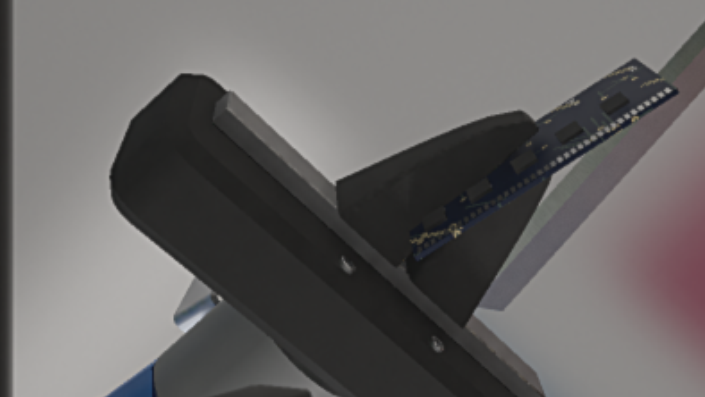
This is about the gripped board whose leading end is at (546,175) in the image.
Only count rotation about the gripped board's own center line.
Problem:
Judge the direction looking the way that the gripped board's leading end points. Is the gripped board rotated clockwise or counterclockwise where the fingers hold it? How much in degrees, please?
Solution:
10 degrees counterclockwise
